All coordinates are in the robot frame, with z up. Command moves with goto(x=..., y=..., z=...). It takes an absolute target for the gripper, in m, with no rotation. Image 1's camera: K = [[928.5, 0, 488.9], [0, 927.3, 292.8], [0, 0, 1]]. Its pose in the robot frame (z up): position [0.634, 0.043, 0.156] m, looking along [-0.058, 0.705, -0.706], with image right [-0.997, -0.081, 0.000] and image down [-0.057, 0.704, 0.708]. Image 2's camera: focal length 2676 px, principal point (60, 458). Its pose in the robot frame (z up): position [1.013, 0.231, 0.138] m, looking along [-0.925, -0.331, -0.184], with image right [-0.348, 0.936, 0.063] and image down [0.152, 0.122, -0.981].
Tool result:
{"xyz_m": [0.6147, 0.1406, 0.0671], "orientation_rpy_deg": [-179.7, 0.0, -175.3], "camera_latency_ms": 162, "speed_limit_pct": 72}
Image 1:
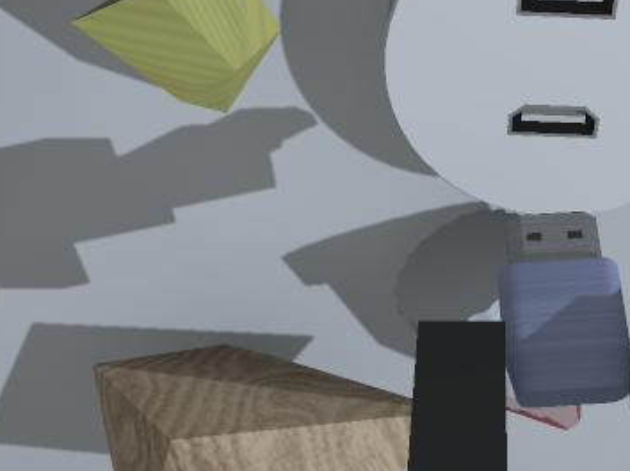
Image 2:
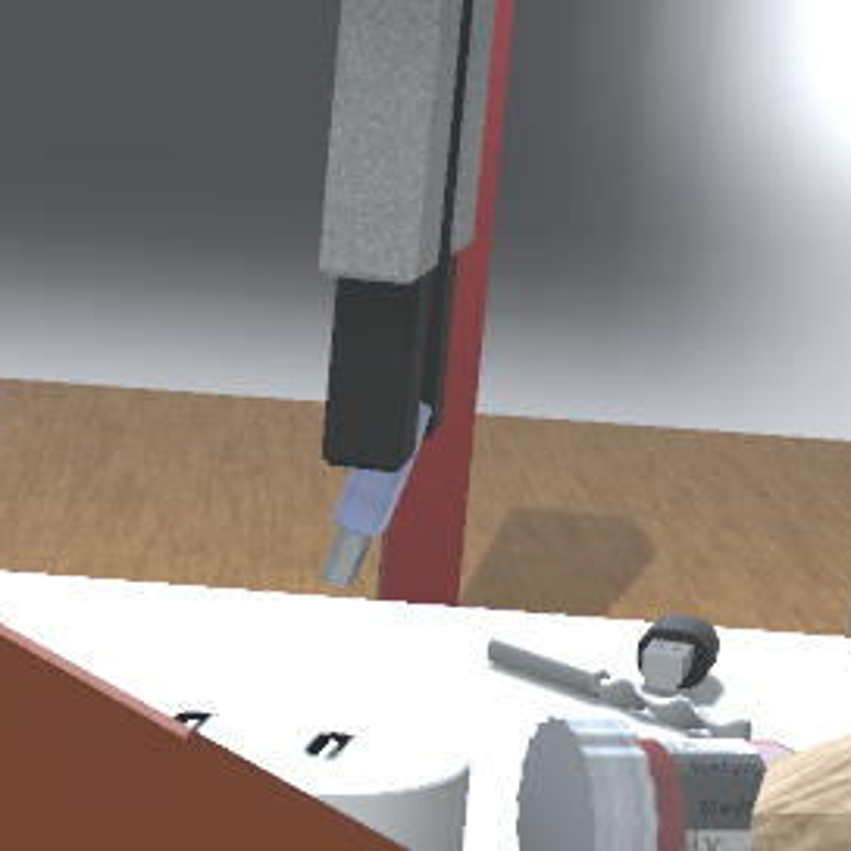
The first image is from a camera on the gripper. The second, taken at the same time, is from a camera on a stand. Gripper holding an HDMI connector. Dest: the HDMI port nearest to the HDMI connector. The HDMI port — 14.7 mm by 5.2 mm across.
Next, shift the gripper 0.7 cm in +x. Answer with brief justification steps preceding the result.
Now at [0.6147, 0.1406, 0.0671]
Move by [0.0070, 0.0000, 0.0000]
x: 0.6147 + 0.0070 = 0.6217
y: 0.1406 + 0.0000 = 0.1406
z: 0.0671 + 0.0000 = 0.0671
Answer: goto(x=0.6217, y=0.1406, z=0.0671)
